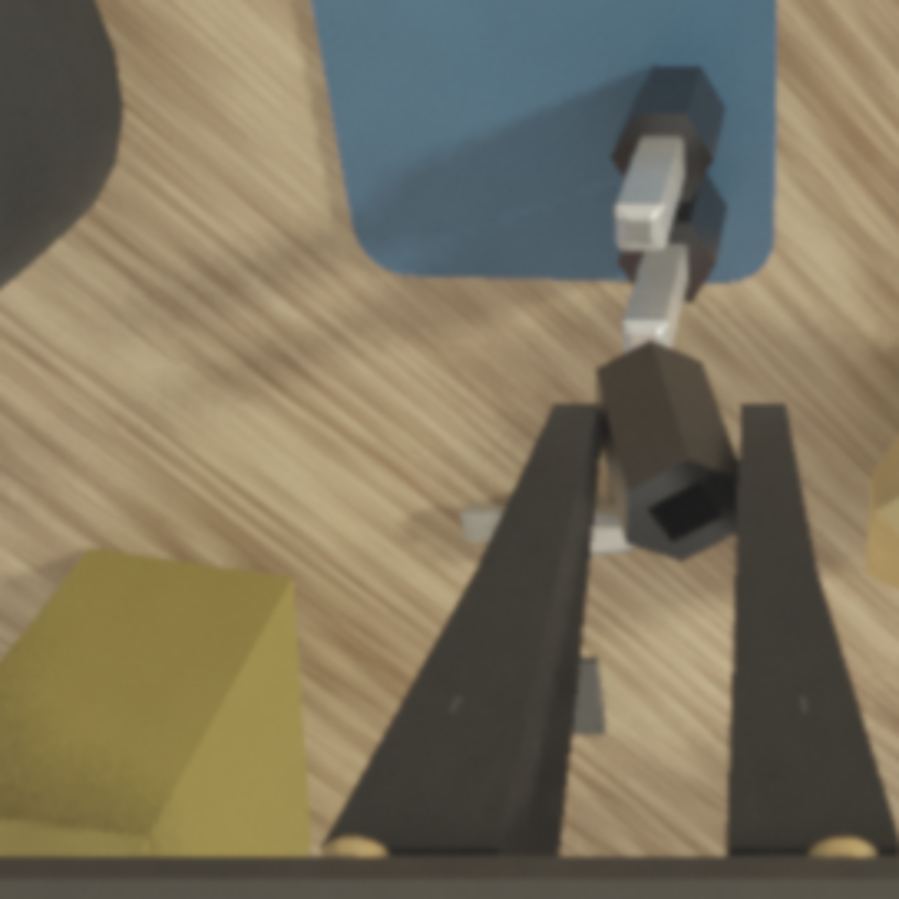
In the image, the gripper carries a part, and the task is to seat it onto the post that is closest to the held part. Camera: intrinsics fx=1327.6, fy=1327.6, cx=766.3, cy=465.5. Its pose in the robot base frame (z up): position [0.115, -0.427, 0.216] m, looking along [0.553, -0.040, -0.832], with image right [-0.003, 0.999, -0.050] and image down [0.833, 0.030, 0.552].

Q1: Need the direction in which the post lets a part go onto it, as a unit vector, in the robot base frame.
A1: [0.00, 0.00, -1.00]

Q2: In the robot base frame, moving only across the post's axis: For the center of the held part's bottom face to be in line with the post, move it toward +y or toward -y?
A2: -y

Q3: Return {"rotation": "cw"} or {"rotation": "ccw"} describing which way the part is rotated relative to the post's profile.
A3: {"rotation": "ccw"}

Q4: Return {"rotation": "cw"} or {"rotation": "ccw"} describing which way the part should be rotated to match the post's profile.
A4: {"rotation": "cw"}

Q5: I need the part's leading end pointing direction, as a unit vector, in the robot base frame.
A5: [-0.12, -0.29, -0.95]

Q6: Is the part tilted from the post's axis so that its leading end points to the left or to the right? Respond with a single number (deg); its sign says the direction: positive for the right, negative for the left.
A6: -18

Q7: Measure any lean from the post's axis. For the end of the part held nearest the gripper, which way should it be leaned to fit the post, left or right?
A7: left

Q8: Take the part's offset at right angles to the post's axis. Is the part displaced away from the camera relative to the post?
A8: No

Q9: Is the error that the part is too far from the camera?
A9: No

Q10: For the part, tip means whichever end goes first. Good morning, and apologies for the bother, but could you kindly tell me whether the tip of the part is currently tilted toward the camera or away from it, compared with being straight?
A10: Toward

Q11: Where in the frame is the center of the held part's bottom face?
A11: (647, 388)

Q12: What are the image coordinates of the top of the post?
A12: (644, 345)

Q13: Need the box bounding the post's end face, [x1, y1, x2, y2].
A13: [625, 328, 663, 362]

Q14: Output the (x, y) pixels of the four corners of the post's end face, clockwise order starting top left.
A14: (625, 328), (662, 329), (663, 362), (627, 361)

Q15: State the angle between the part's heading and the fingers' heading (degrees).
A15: 14

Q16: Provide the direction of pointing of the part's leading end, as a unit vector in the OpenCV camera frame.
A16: [-0.24, -0.63, 0.74]

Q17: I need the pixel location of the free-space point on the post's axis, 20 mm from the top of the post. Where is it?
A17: (624, 420)

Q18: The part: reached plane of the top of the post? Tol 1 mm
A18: no

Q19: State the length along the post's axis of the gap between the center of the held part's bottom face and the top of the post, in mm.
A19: 17.7

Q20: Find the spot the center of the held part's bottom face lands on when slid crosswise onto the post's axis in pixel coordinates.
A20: (627, 410)
